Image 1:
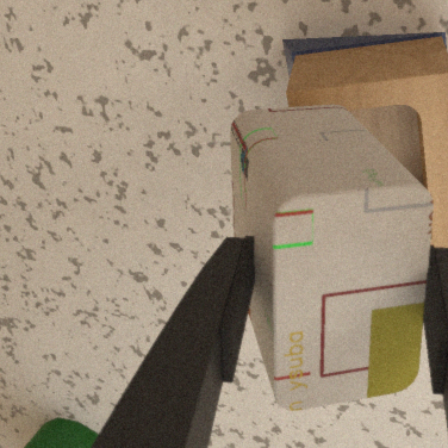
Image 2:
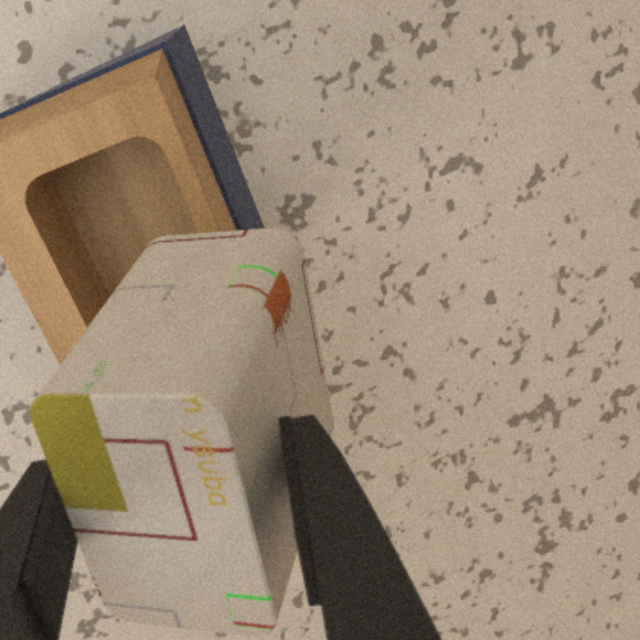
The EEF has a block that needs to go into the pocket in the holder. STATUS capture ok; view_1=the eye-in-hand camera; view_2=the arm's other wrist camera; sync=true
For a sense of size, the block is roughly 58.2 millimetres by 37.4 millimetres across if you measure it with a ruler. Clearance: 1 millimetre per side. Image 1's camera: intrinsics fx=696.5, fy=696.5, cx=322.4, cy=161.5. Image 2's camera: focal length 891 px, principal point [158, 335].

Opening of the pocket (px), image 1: [372, 185]
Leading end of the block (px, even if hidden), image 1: [292, 195]
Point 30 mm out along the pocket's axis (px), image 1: [373, 229]
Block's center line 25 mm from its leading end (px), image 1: [312, 232]
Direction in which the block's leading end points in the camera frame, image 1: [-0.27, -0.37, 0.89]
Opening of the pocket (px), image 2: [131, 259]
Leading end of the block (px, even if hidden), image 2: [241, 341]
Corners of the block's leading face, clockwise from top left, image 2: [142, 238], [297, 227], [335, 438], [196, 434]
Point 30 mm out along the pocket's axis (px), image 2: [121, 305]
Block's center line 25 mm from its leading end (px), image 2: [211, 405]
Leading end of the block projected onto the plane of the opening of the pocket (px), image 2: [237, 285]
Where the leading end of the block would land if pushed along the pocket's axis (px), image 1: [300, 149]
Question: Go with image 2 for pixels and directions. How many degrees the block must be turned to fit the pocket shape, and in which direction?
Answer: 10° counterclockwise
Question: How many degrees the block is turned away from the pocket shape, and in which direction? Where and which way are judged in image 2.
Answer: 10° clockwise
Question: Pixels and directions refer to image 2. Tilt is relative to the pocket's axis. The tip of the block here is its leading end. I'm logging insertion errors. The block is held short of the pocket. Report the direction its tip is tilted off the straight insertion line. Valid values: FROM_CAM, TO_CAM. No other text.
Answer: TO_CAM
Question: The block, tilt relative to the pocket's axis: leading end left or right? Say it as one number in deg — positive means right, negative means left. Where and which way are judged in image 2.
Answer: 16
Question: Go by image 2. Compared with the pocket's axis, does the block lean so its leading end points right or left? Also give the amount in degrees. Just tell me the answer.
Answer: 16 degrees right
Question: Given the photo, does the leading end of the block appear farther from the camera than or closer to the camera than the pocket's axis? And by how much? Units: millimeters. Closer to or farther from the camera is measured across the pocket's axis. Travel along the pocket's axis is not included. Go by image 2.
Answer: 6.0 mm farther
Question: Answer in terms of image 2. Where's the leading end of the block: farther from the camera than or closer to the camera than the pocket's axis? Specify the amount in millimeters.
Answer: 6.0 mm farther
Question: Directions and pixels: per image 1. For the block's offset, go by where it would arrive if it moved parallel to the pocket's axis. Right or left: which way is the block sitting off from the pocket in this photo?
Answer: left
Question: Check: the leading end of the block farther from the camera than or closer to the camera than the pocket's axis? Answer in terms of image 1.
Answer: Closer
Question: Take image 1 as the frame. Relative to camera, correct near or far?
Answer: Far
